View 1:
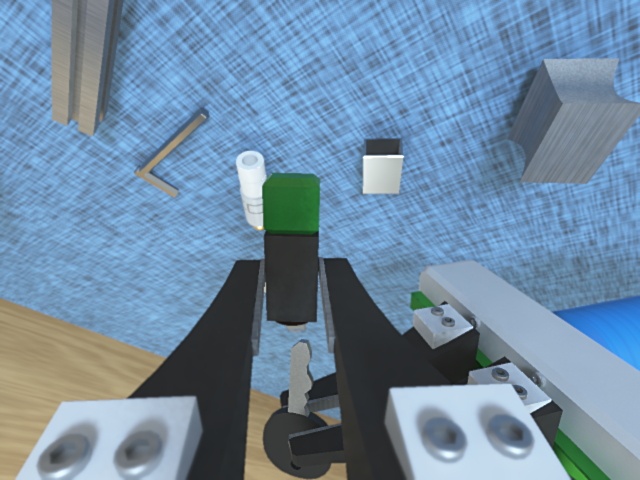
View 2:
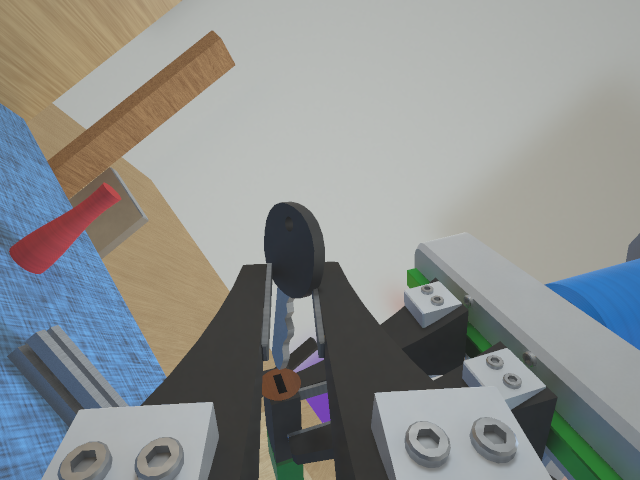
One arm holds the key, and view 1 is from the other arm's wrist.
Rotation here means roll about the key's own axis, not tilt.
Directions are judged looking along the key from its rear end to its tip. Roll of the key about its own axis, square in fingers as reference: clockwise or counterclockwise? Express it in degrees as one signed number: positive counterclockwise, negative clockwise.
31.0
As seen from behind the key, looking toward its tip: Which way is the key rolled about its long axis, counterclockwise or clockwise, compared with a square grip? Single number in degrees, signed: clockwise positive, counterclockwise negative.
-31.0
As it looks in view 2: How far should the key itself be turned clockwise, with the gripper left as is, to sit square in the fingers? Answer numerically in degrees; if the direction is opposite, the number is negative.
31.0
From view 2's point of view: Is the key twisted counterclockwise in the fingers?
Yes
